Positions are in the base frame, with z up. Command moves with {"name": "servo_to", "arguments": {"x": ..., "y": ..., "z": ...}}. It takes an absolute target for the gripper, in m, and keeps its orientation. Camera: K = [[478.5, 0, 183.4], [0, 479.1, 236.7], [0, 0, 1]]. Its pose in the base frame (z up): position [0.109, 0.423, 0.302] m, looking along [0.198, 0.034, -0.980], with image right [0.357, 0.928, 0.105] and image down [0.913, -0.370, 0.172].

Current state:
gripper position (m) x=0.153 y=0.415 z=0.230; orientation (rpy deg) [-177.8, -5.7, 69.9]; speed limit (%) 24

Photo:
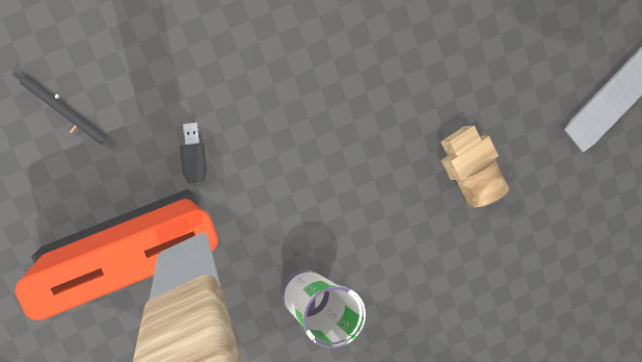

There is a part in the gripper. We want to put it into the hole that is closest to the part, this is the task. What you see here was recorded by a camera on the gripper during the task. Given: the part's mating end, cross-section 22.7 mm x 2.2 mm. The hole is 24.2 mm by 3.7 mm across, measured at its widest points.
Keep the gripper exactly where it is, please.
{"name": "servo_to", "arguments": {"x": 0.153, "y": 0.415, "z": 0.230}}
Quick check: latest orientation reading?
[-177.8, -5.7, 69.9]
